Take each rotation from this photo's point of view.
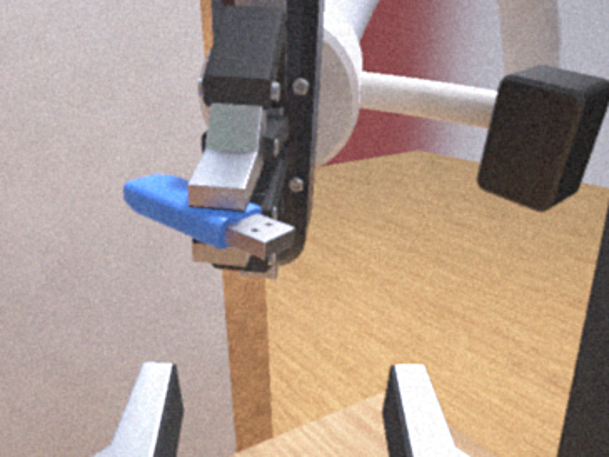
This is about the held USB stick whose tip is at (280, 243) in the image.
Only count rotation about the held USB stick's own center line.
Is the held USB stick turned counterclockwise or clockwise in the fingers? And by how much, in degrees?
Clockwise, 7 degrees
